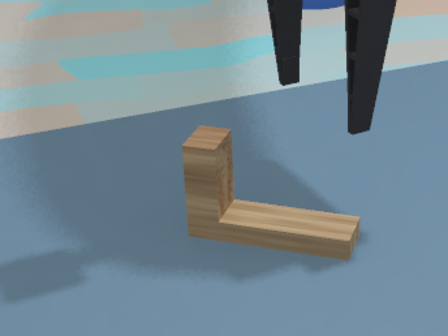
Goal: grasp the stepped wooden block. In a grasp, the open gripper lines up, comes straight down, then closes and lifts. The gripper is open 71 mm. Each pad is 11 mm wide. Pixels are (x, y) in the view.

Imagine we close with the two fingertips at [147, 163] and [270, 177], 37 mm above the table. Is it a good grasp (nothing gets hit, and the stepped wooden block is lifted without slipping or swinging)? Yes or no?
Yes
